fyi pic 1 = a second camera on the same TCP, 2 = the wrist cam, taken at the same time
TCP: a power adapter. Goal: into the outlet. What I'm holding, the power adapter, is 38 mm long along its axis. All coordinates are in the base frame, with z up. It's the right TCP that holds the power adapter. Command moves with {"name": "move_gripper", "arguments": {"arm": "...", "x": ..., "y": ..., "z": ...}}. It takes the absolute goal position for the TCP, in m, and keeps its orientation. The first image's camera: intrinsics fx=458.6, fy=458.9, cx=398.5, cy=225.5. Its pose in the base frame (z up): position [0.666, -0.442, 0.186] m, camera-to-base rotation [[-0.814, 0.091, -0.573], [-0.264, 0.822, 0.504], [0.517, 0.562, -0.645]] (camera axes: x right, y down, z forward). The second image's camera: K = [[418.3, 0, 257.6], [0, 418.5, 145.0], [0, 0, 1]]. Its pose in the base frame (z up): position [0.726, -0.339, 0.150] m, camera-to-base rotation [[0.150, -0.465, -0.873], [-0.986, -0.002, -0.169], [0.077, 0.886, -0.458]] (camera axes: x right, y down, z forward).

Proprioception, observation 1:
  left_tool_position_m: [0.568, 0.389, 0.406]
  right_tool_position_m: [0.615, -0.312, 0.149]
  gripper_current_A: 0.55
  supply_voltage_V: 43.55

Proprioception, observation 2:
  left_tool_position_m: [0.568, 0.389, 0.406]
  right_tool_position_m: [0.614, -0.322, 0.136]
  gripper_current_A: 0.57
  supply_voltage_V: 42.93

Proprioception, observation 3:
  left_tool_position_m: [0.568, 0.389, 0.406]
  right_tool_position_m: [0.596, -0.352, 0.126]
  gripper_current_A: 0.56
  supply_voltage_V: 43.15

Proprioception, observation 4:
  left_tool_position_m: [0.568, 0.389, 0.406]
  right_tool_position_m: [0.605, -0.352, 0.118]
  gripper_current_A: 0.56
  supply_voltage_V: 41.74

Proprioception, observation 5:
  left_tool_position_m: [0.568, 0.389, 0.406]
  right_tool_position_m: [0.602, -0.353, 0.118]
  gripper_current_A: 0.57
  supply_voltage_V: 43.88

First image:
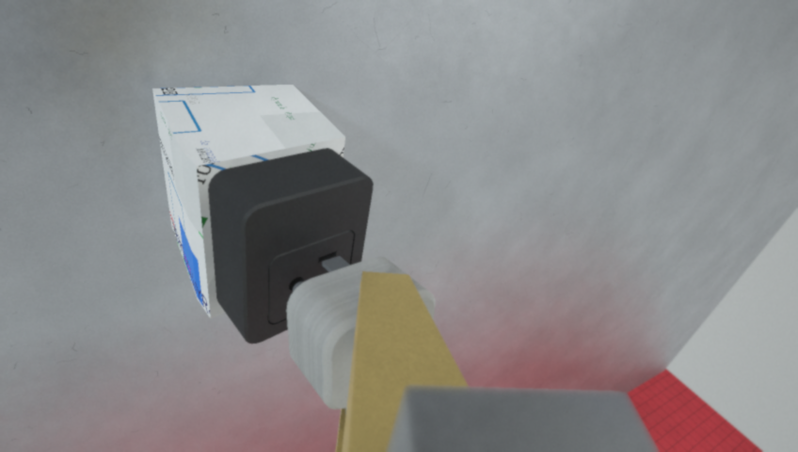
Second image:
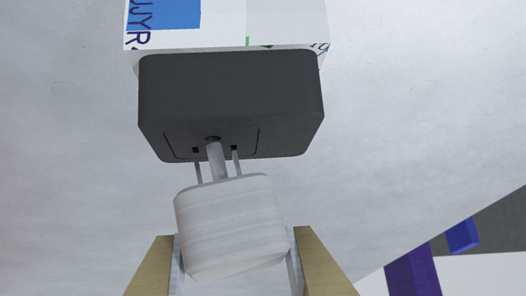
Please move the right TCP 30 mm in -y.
{"name": "move_gripper", "arguments": {"arm": "right", "x": 0.602, "y": -0.383, "z": 0.118}}

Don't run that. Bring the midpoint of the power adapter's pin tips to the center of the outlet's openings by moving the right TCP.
{"name": "move_gripper", "arguments": {"arm": "right", "x": 0.602, "y": -0.353, "z": 0.116}}

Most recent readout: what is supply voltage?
43.88 V
